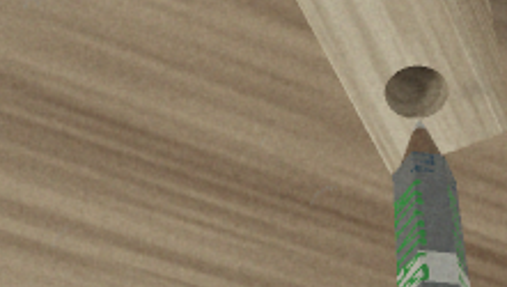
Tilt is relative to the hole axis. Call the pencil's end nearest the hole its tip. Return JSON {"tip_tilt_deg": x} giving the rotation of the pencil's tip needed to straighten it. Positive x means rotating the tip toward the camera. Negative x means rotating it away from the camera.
{"tip_tilt_deg": 12}
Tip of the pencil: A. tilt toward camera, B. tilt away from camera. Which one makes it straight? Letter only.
A
